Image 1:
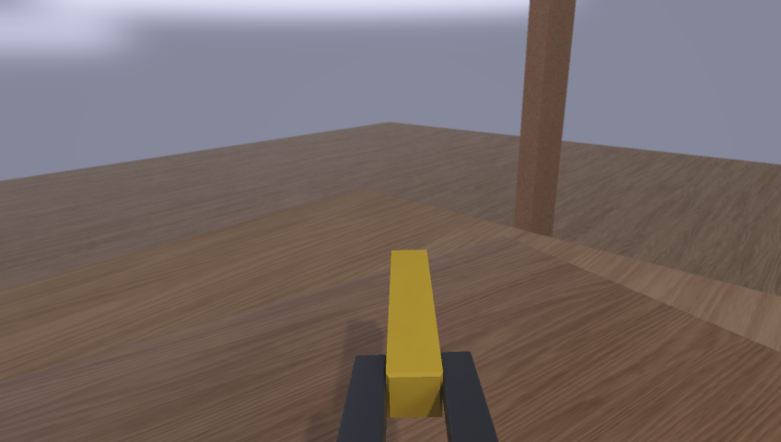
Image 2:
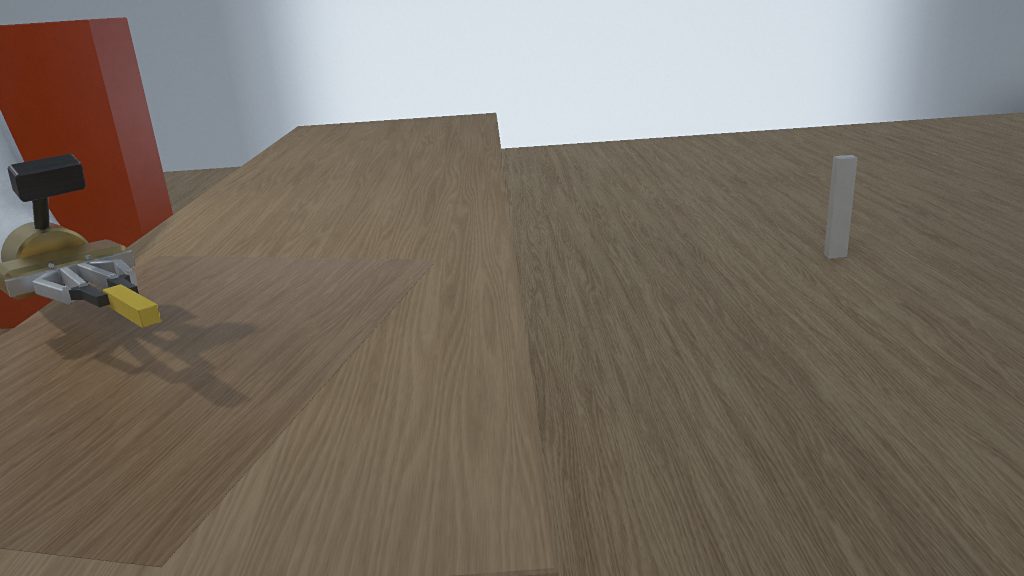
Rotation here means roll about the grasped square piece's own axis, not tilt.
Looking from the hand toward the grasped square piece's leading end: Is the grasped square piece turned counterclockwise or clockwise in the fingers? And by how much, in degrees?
Clockwise, 1°

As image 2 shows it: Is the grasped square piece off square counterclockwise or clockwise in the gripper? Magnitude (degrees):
Counterclockwise, 1°

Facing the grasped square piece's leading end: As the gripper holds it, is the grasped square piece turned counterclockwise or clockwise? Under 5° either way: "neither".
neither

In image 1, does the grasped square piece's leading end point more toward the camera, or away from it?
Away
